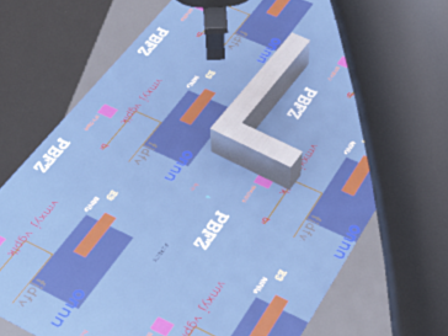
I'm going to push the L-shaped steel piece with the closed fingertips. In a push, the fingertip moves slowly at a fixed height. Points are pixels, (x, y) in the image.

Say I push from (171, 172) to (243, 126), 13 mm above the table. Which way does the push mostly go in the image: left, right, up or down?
right

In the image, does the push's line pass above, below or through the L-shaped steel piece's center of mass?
Through it

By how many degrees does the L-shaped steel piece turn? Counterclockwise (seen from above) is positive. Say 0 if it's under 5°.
0
